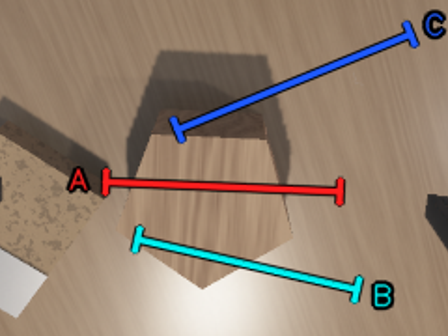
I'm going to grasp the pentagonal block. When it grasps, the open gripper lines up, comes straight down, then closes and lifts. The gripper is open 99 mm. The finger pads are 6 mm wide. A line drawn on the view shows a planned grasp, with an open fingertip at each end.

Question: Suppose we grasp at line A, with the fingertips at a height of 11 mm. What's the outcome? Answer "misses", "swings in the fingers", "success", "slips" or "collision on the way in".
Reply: success
